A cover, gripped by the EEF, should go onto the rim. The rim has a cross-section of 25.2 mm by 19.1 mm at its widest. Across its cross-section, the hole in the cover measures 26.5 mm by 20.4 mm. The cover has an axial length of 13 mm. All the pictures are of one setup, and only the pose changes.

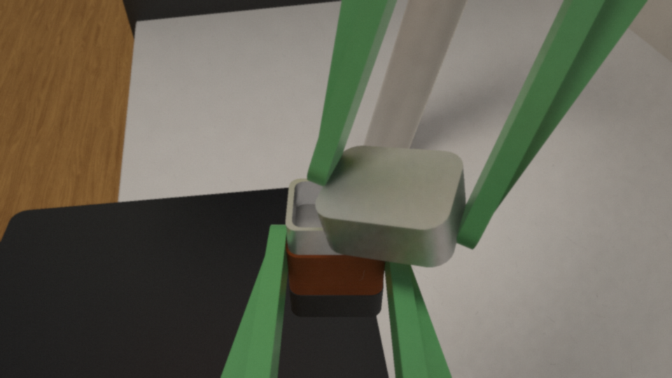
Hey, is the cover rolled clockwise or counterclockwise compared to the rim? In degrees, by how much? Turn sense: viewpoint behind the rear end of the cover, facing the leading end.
21 degrees clockwise
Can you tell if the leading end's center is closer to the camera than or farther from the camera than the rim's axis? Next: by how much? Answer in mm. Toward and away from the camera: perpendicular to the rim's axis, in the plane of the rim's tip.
9 mm closer
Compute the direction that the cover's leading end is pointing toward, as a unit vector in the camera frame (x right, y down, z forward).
[0.22, 0.71, 0.67]

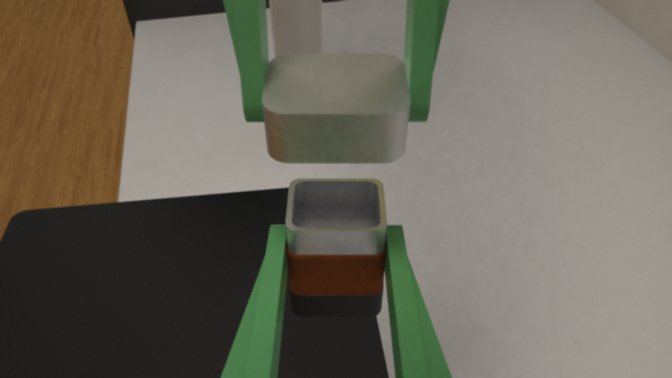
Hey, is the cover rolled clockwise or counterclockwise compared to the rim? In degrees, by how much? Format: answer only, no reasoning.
0 degrees
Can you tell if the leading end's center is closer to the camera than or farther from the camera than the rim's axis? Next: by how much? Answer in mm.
0 mm
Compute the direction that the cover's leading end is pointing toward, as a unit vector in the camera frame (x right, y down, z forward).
[0.00, 0.73, 0.68]

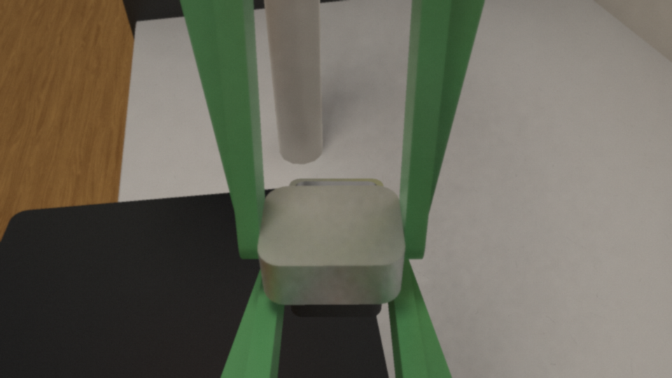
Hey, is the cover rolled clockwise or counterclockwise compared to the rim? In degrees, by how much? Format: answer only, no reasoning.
0 degrees
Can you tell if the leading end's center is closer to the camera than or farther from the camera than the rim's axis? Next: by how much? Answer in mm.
20 mm closer
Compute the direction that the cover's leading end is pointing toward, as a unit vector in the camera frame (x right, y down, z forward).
[0.01, 0.75, 0.66]

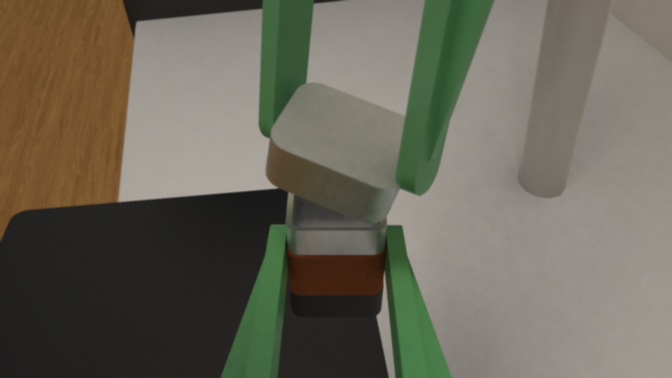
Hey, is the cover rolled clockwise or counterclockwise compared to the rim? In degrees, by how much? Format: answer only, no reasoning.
19 degrees clockwise
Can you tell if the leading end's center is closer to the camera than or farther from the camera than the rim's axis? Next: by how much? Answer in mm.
2 mm closer
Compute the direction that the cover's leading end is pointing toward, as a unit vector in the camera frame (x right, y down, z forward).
[-0.20, 0.61, 0.76]

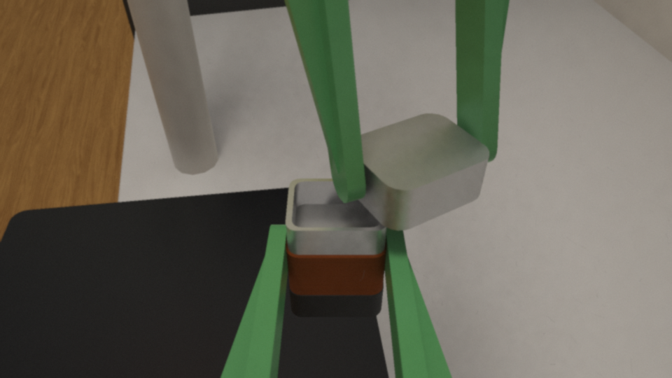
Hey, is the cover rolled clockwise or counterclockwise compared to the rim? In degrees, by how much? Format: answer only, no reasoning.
31 degrees counterclockwise
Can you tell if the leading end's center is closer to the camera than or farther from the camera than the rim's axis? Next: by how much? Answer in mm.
6 mm farther
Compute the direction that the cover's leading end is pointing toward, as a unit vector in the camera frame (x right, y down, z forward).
[-0.01, 0.77, 0.64]

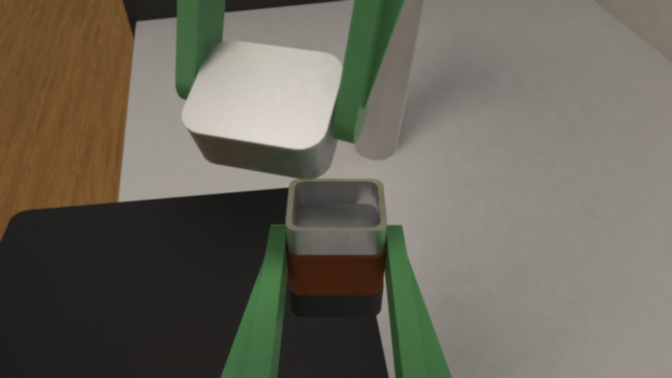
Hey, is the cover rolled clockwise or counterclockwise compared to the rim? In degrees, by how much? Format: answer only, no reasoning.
14 degrees clockwise
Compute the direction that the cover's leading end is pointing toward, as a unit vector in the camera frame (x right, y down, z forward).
[0.07, 0.45, 0.89]
